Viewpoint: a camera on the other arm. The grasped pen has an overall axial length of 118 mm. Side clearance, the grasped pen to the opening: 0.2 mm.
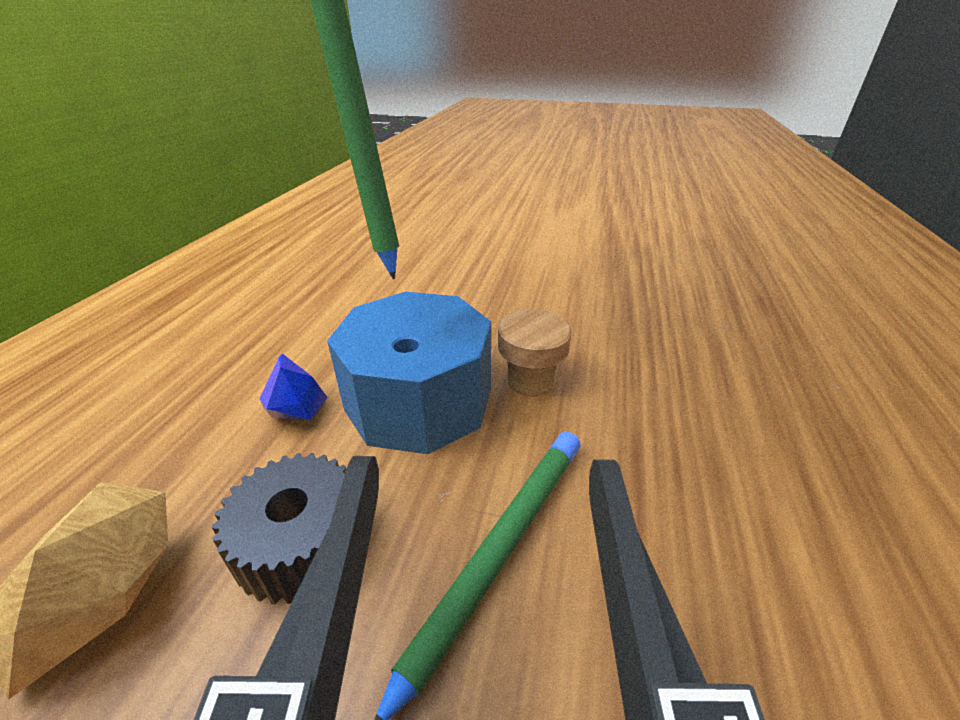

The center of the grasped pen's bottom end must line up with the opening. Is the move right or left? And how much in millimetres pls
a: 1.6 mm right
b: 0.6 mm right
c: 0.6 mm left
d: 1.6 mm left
a

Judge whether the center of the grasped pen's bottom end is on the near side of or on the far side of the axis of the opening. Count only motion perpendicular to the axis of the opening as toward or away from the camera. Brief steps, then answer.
Leading end at (393, 279), opening at (406, 344)
Gap along the axis ≈ 25.7 mm
Pushed straight in, it lands at (400, 333)
Its miss has a component of 11.5 px to the far side
Scale that way ≈ 1.33 px/mm
Offset = 11.5 / 1.33 = 8.6 mm
Final answer: Far side

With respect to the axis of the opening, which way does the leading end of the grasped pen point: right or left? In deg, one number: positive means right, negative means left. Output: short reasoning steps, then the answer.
Leading end at (393, 279)
50 mm back along its center line: (360, 141)
If it were straight, that would be at (376, 142)
The difference has a component of 15.9 px left
At about 3.02 px/mm, that's 15.9 / 3.02 = 5.3 mm
Its back end leans asin(5.3 / 50) = 6° that way, so its leading end points right
Final answer: +6

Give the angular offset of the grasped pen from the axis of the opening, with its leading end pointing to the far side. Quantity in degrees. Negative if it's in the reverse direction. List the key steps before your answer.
If it were straight, the grasped pen would be seen about 63° from end-on
It's seen about 74° from end-on
Its back end leans 74 - 63 = 11° to the far side, so its leading end points to the near side
Final answer: -11

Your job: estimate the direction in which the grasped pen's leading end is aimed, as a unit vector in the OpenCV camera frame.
[0.14, 0.88, 0.46]
